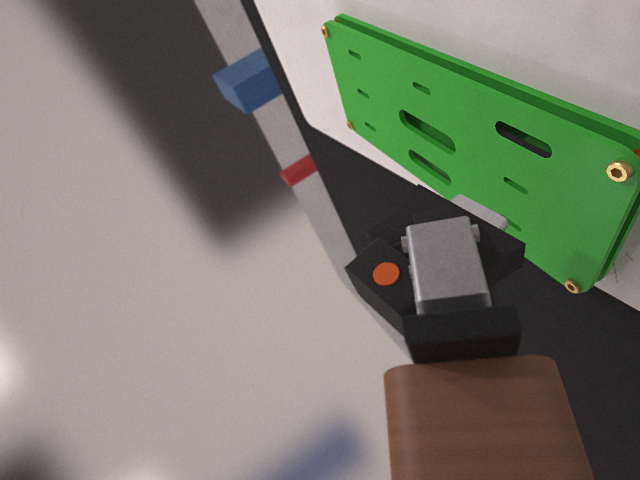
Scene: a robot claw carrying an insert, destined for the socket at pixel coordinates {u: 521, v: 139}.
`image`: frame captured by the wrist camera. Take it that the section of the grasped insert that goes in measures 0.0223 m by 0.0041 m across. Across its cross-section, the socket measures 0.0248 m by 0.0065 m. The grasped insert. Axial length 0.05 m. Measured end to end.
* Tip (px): (482, 208)
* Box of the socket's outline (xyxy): [495, 121, 551, 158]
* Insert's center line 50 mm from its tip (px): (379, 304)
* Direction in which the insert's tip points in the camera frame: [0.75, -0.64, 0.17]
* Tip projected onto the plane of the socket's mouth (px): (542, 166)
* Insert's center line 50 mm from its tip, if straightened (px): (366, 289)

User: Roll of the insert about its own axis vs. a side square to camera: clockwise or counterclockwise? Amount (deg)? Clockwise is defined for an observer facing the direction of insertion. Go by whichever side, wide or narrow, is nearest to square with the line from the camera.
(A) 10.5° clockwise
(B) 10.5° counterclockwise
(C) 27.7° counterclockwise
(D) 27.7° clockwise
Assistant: C

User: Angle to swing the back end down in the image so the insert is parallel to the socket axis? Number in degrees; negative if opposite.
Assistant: -7.3

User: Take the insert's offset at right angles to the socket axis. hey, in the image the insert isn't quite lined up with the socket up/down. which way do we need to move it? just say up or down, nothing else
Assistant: up

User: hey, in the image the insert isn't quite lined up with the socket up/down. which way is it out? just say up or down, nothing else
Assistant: down

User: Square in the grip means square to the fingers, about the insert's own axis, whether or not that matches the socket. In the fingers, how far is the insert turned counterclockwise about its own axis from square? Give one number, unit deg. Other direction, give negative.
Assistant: 2.0

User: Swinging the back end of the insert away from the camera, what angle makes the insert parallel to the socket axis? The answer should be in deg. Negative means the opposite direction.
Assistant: 1.1
